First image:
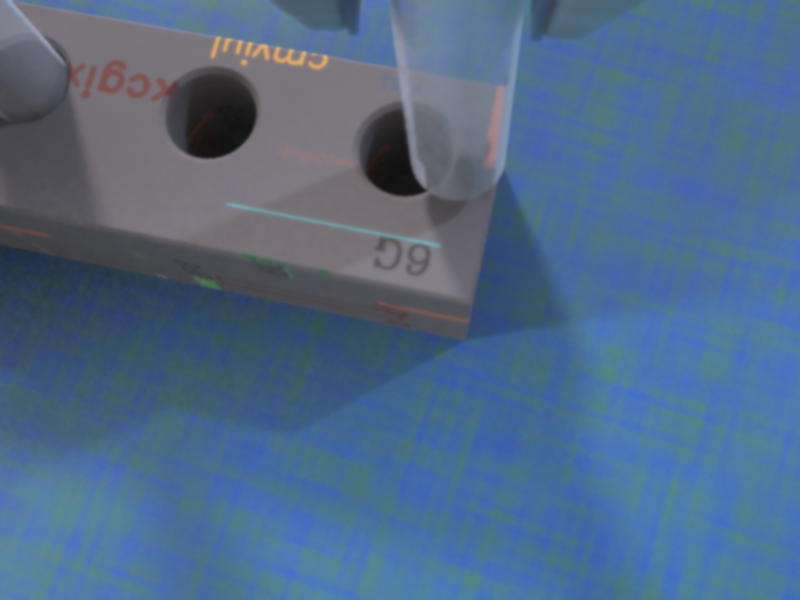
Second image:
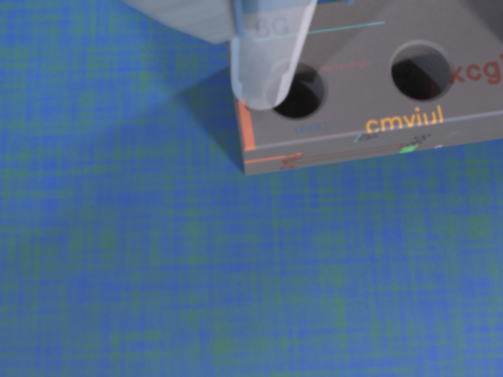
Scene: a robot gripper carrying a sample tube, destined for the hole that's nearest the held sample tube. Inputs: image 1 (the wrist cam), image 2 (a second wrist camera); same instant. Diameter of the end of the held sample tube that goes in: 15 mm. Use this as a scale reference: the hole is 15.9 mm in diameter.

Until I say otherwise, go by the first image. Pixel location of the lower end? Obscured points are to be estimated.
x=458, y=159
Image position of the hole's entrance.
x=405, y=149
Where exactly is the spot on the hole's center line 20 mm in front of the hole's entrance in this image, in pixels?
x=399, y=93
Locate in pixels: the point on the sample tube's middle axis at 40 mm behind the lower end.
x=456, y=9
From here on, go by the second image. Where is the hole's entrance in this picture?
x=295, y=88
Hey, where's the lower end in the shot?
x=260, y=83
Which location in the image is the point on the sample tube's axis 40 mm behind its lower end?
x=272, y=4
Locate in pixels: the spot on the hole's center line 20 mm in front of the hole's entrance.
x=302, y=55
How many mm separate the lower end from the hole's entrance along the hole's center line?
3.6 mm
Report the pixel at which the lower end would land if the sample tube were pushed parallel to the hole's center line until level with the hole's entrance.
x=260, y=88
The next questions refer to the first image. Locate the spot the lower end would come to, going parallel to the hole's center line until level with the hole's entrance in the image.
x=457, y=167
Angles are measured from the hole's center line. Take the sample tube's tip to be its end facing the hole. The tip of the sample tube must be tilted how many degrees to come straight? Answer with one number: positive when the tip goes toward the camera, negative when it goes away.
-2°
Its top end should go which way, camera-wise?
Toward the camera.
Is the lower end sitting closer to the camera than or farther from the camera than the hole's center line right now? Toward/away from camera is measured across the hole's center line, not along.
closer
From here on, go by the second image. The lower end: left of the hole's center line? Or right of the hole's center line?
left
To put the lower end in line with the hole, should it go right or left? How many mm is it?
right, 9.1 mm
